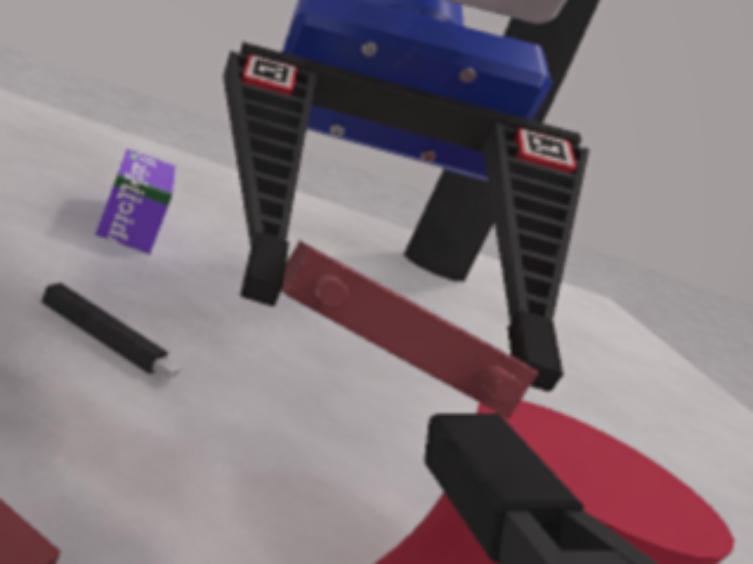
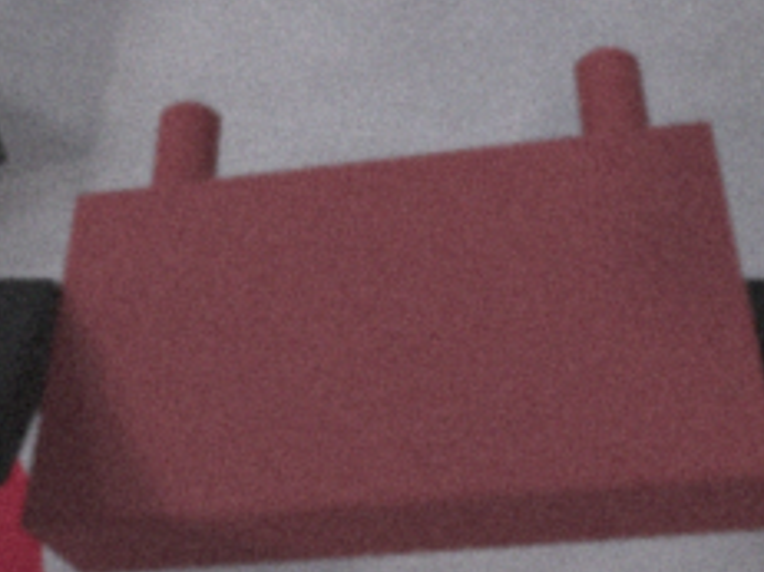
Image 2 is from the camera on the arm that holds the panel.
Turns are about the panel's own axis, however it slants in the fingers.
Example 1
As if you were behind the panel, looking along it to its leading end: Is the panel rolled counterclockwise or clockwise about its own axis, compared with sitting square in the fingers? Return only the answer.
Counterclockwise
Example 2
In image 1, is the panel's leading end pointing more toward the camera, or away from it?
Toward
